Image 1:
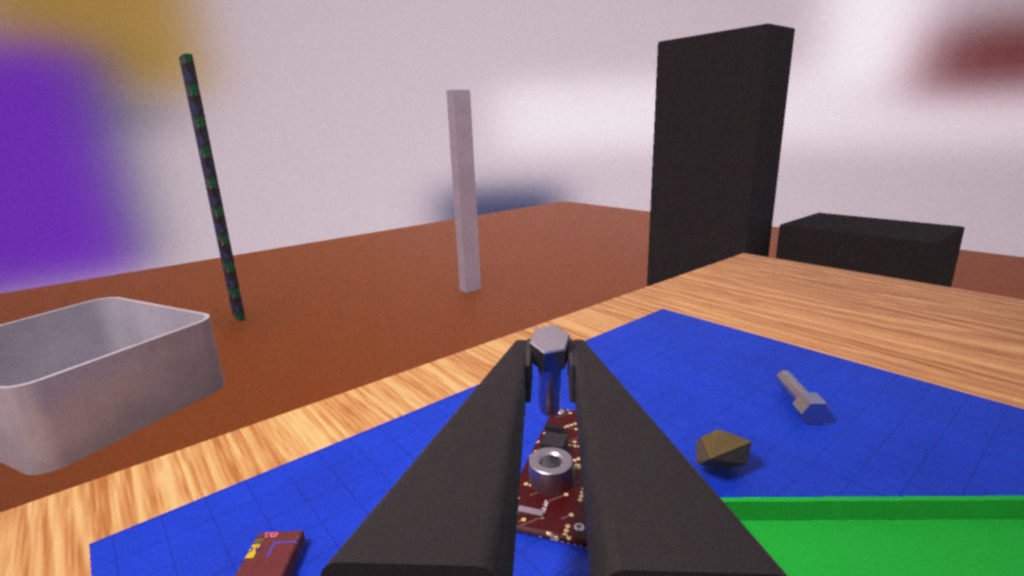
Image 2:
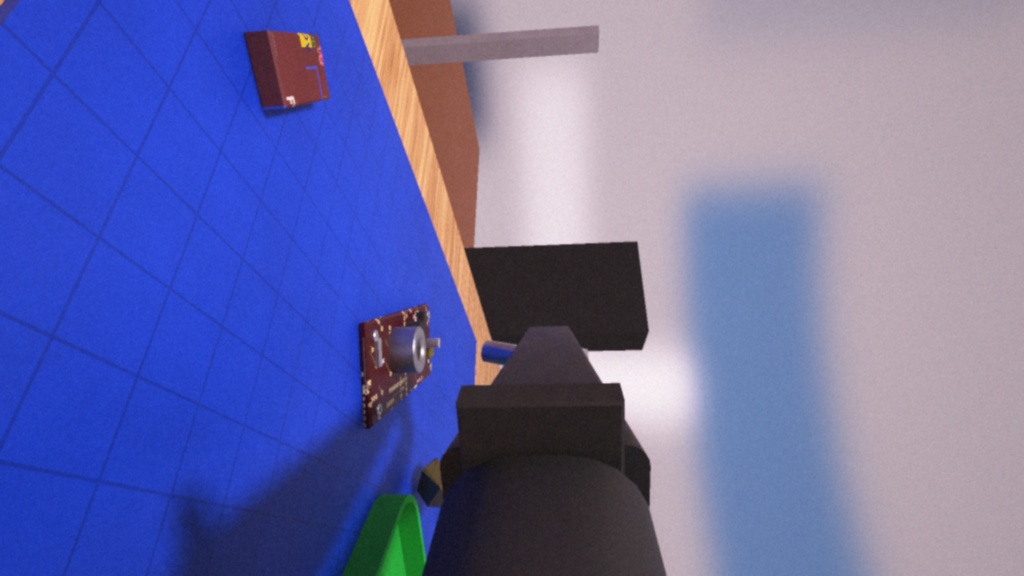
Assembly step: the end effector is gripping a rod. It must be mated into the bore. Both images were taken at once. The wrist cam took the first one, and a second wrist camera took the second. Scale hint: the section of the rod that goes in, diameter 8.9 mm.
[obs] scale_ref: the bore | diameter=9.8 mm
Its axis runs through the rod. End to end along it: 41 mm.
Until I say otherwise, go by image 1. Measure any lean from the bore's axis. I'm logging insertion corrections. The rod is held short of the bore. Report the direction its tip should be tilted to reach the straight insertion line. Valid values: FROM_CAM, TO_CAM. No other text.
TO_CAM
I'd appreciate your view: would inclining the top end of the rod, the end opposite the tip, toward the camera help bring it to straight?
No
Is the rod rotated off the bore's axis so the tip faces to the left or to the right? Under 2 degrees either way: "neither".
neither
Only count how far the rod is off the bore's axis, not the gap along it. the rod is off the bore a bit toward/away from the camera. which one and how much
toward, 3 mm
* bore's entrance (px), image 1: (550, 459)
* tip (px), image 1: (549, 406)
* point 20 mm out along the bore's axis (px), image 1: (550, 419)
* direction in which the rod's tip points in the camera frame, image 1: [0.04, 0.76, 0.65]
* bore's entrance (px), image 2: (420, 349)
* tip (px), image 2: (486, 351)
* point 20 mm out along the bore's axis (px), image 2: (468, 348)
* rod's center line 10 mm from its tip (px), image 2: (508, 355)
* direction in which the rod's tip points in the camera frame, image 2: [-0.89, -0.10, 0.44]
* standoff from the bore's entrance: 28 mm
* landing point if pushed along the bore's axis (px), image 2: (418, 352)
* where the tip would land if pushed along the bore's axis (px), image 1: (550, 464)
